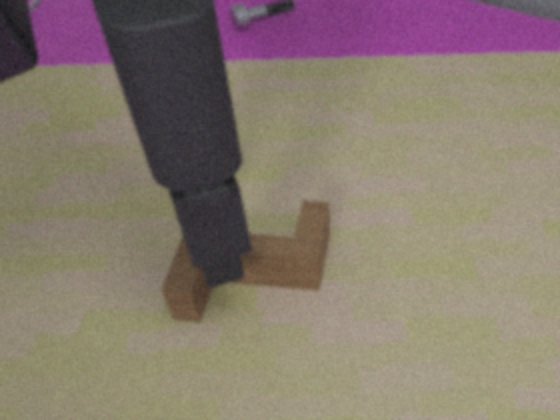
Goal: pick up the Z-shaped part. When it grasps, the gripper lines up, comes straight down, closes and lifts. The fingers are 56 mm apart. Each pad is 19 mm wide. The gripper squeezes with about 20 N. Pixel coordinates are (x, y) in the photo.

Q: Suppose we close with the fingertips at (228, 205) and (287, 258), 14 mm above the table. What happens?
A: A finger hits the Z-shaped part on the way in.
